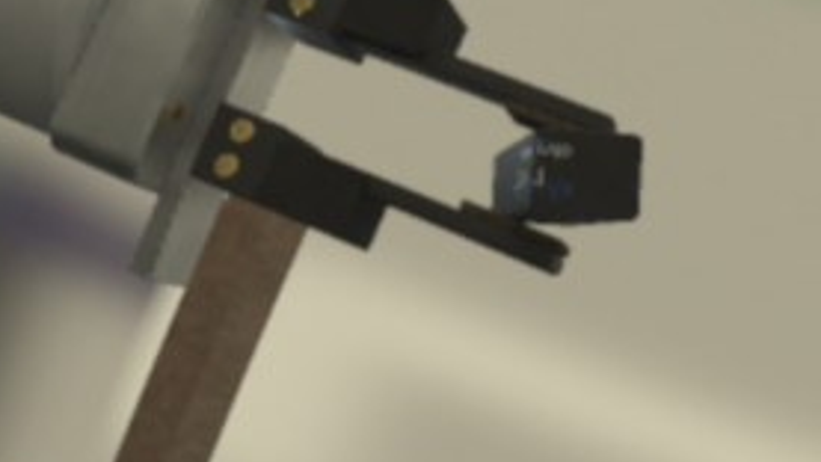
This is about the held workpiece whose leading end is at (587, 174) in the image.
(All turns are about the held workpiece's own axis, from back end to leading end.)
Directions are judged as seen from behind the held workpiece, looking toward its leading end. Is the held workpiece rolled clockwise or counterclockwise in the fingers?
clockwise
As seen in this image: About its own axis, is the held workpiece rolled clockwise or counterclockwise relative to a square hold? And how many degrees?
21 degrees counterclockwise
